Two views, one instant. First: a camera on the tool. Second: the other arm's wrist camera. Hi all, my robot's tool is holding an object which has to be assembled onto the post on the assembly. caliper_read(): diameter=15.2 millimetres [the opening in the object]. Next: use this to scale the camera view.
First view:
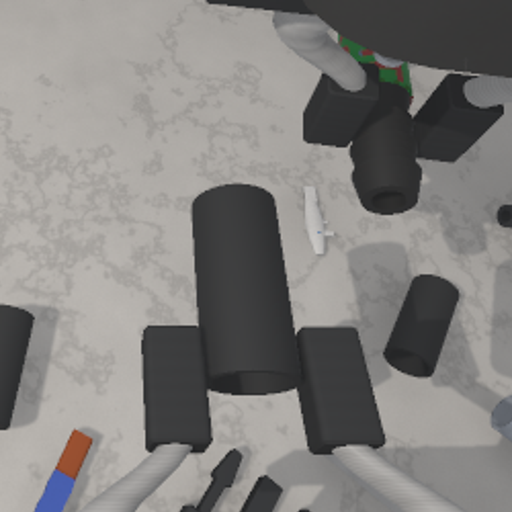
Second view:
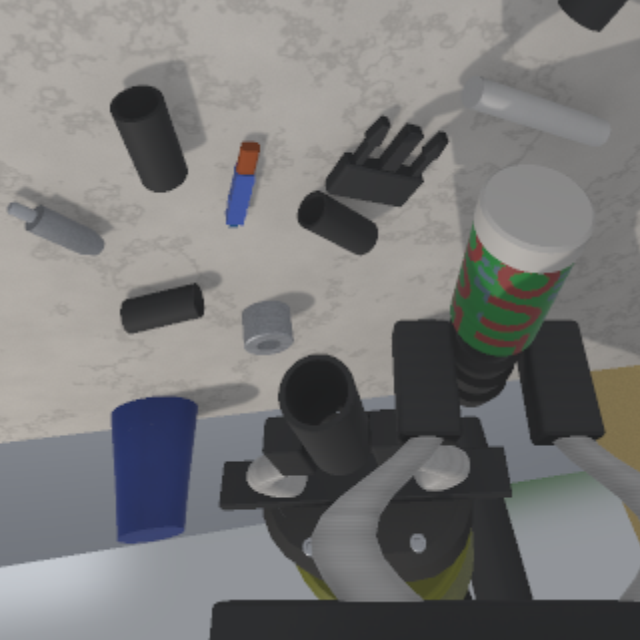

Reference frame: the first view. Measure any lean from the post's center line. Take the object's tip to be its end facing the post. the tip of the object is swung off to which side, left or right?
left
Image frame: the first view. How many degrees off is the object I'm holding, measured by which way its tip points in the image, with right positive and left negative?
-8°
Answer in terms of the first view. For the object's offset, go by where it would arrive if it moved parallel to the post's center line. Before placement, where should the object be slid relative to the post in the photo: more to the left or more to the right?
It should be slid more to the right.
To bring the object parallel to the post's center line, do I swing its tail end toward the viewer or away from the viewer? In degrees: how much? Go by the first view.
4° toward
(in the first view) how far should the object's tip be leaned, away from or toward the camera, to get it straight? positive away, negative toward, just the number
+4°
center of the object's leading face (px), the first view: (232,204)
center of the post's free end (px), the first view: (388,200)
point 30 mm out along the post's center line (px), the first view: (403,328)
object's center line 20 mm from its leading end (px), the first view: (241,288)
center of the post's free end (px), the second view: (467,381)
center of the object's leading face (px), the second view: (316,391)
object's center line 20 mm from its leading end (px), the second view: (329,418)
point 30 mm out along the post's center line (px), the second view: (448,427)
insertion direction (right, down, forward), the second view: [0.00, -0.68, -0.74]
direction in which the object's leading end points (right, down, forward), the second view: [-0.15, -0.64, -0.75]
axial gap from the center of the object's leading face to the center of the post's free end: 7 mm
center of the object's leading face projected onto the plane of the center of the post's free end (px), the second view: (315,378)
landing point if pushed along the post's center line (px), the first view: (234,179)
